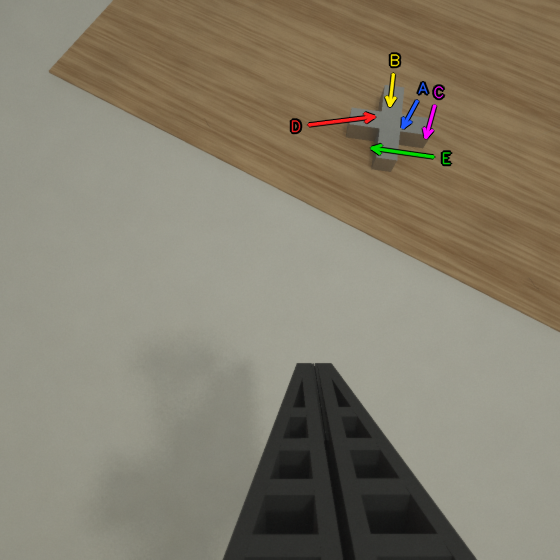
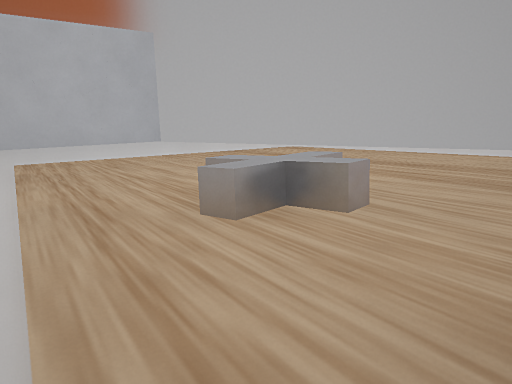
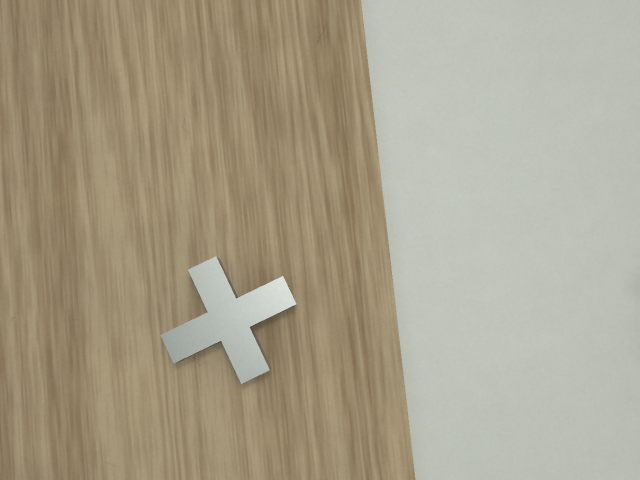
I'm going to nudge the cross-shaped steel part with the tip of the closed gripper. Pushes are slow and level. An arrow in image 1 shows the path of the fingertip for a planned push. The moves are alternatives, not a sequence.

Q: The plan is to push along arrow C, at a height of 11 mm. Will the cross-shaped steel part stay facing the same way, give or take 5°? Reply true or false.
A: false

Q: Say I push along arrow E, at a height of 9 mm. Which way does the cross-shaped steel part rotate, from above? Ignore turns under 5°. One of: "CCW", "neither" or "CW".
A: CW
